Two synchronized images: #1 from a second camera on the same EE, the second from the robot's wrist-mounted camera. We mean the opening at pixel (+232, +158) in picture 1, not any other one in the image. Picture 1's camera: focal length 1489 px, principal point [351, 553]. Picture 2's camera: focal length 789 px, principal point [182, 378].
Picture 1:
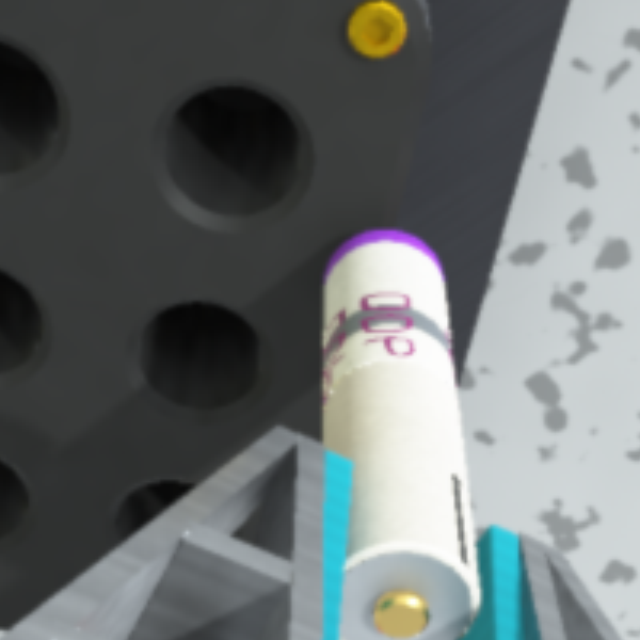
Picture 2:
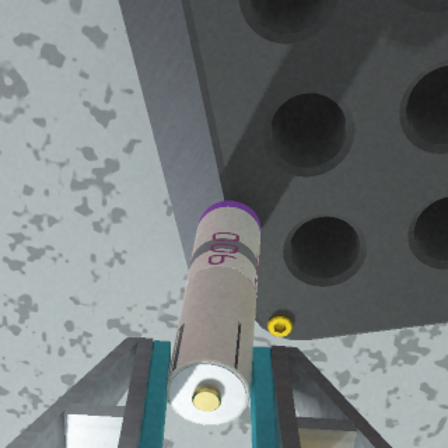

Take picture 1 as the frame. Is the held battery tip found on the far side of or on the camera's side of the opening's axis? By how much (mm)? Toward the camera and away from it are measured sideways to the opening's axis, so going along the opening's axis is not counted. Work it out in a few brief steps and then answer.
Picture 1: leading end at [383, 281], opening at [232, 158]
Picture 2: leading end at [229, 228], opening at [324, 251]
Let g be the gap along the axis, d the offset away from picture 1's camera, and s the offset to the right in picture 1
s ≈ 13.4 mm
In picture 1 it looks 8.6 mm out along the axis: 0.42 g + 0.9 d - 0.11 s = 8.6
In picture 2 it looks -5.2 mm out along the axis: 0.48 g - 0.85 d + 0.19 s = -5.2
Solving: g = 2.0 mm, d = 10.3 mm
So: 10.3 mm to the far side
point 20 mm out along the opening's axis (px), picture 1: [218, 271]
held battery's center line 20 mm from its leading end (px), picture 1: [390, 406]
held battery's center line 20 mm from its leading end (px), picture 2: [220, 292]
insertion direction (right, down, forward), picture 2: [0.11, -0.61, 0.78]
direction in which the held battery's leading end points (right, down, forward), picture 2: [0.11, -0.61, 0.78]
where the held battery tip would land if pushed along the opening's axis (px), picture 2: [230, 223]
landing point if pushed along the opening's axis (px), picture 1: [382, 270]
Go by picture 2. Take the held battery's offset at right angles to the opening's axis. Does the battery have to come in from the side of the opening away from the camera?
No
